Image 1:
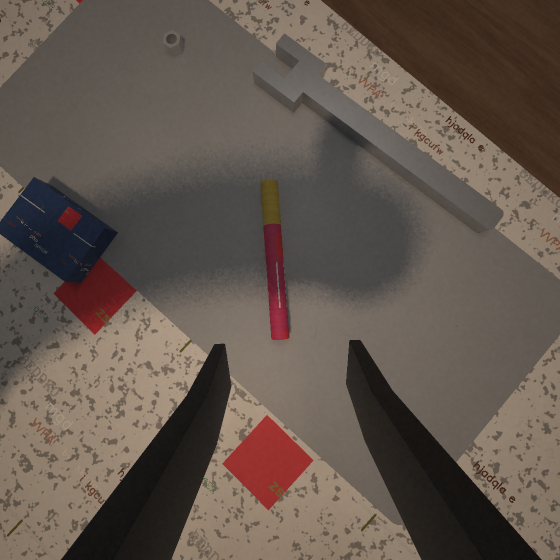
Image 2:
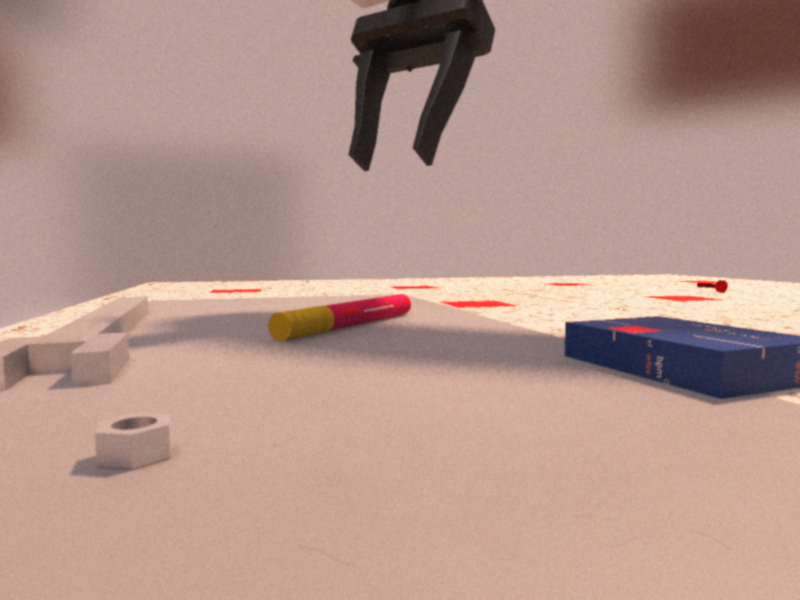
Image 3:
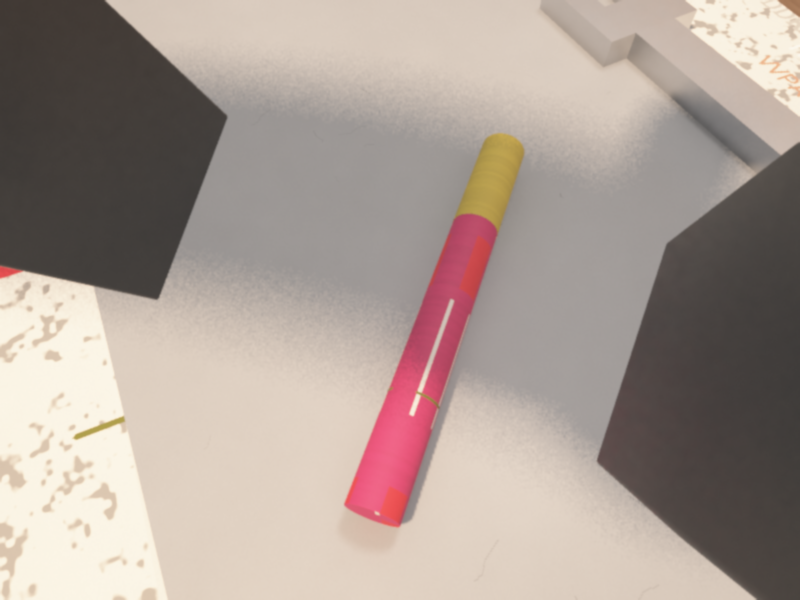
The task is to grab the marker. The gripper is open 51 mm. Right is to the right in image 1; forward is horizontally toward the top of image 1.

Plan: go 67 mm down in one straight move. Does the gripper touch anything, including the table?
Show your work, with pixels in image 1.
Path of the gripper's tip: [287, 364] to [286, 336]
Height above the table: 116 mm to 49 mm
Nothing is in the way.
Answer: No
